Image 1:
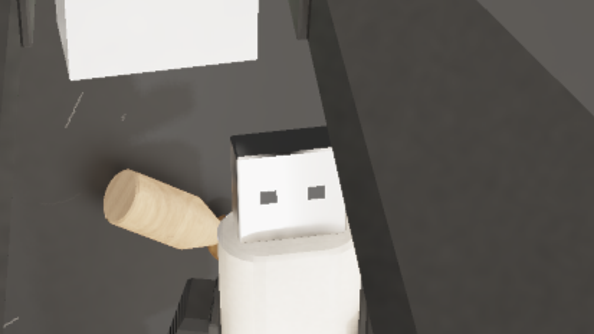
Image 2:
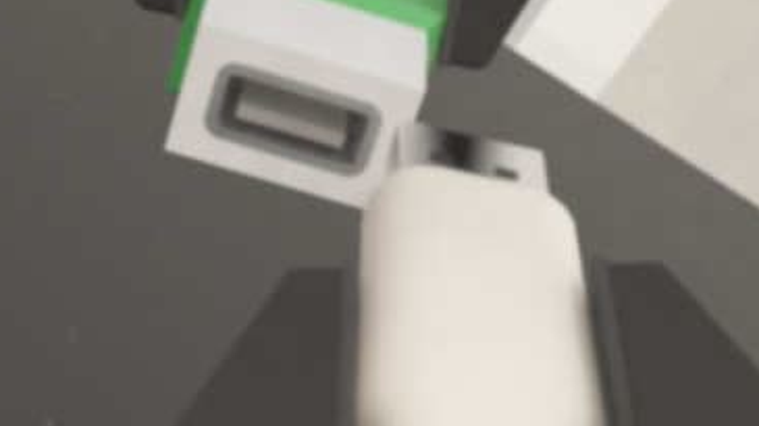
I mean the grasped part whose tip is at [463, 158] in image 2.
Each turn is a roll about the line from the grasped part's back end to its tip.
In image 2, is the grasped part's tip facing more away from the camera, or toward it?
Away
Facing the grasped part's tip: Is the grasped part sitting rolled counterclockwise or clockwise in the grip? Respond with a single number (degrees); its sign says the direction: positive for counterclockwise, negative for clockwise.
16
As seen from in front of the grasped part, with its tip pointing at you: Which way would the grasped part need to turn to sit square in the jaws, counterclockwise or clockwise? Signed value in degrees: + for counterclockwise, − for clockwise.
-16
